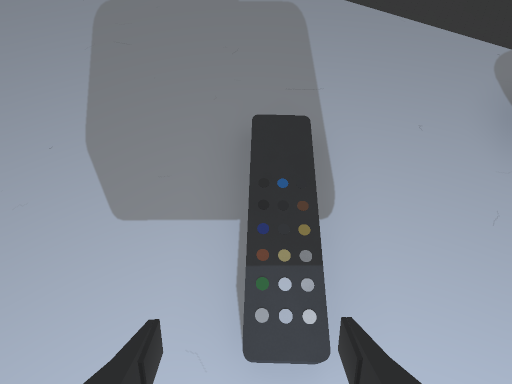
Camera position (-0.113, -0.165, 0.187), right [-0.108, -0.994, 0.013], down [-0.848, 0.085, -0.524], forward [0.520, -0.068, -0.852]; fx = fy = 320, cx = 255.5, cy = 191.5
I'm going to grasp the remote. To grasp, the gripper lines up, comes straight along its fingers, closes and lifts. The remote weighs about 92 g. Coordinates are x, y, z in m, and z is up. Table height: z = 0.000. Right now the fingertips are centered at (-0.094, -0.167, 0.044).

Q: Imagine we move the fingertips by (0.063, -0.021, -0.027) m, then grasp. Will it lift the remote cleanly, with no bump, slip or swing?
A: Yes

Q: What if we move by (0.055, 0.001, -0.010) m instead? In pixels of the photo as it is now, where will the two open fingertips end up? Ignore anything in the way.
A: (169, 224) and (308, 223)

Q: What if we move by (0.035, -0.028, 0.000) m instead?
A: (225, 249) and (379, 248)

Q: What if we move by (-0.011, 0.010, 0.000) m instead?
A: (134, 367) and (320, 365)
